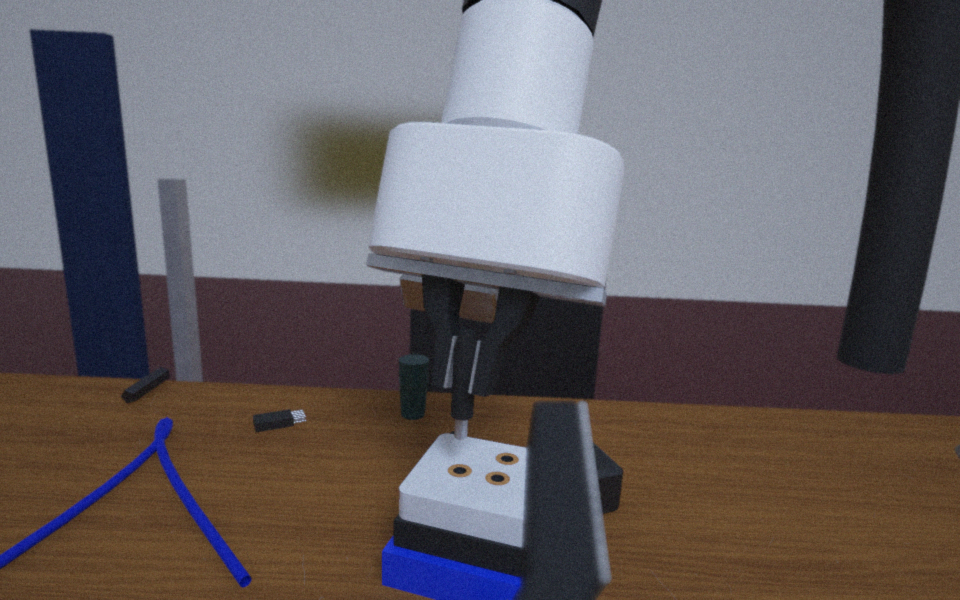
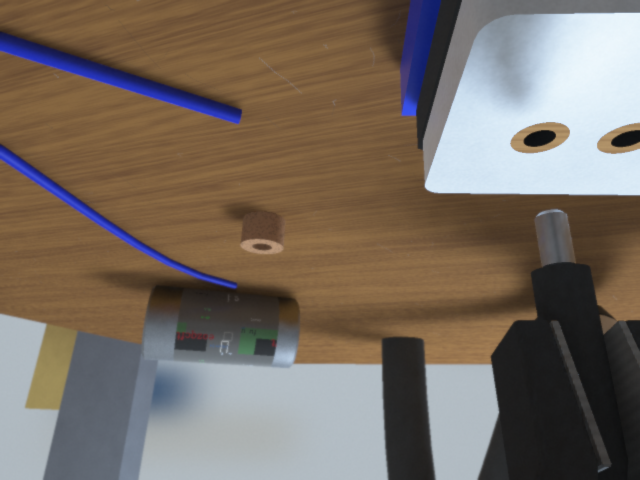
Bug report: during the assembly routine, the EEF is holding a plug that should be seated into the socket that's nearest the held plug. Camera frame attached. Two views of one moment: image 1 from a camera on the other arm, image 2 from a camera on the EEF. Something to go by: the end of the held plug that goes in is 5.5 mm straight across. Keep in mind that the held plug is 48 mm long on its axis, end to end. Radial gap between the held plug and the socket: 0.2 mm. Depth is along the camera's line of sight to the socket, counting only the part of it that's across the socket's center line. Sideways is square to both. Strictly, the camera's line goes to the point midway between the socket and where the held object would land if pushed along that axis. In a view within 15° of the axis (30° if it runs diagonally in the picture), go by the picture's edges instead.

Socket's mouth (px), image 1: x=459, y=470
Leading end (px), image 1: x=460, y=437
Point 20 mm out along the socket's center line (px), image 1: x=461, y=428
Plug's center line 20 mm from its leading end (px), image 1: x=463, y=395
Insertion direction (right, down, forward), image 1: [-0.05, 0.97, 0.24]
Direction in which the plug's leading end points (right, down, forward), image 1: [-0.06, 0.95, 0.30]
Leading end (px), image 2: x=549, y=213
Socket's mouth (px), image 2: x=539, y=138
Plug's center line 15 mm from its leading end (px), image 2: x=563, y=292
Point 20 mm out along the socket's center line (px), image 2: x=554, y=231
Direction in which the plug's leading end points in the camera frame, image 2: [0.00, -0.95, 0.32]
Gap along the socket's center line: 16.0 mm
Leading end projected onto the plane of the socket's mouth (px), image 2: x=537, y=140
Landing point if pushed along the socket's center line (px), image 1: x=459, y=471
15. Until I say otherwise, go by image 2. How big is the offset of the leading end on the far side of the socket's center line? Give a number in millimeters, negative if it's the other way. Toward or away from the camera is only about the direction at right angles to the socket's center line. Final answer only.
0.6
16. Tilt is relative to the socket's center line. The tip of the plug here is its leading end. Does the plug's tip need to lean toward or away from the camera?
It needs to lean away from the camera.
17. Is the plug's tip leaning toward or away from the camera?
It's leaning toward the camera.
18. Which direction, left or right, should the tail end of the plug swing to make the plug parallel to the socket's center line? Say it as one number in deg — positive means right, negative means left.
-1
